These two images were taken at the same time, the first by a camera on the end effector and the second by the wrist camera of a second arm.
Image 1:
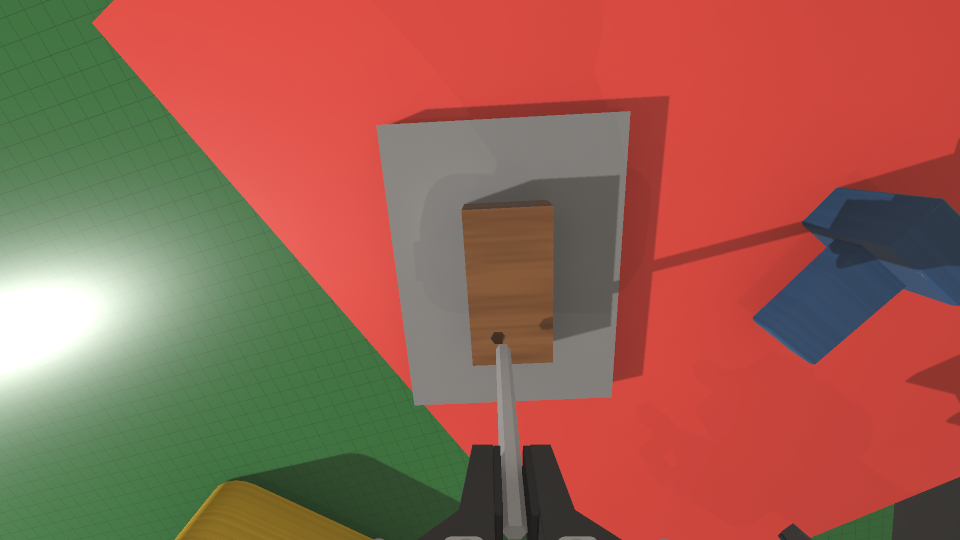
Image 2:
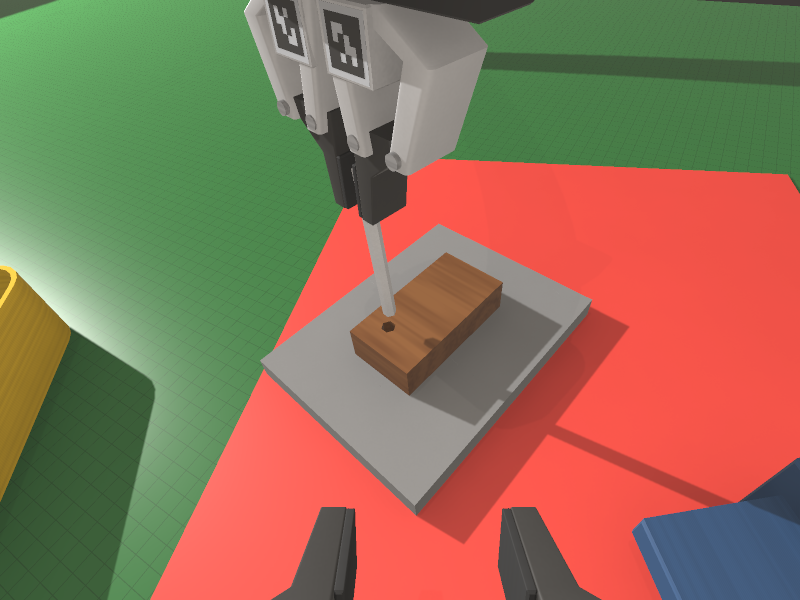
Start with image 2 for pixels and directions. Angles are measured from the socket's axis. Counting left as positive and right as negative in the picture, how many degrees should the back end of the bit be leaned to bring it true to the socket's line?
-2°
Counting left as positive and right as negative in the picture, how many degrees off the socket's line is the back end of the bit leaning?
2°
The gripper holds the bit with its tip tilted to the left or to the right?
The tip is tilted to the right.
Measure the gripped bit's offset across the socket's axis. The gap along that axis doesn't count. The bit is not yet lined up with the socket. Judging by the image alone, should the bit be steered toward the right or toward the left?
Toward the left
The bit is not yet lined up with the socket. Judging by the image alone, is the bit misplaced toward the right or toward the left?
Toward the right
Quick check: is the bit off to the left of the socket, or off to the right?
It's off to the right.
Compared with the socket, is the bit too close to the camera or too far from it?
Too close
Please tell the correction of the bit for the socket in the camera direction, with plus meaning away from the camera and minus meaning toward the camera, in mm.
+0.9 mm
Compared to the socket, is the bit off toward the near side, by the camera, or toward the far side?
Toward the near side, 0.9 mm.
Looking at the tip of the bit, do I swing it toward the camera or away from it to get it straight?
Toward
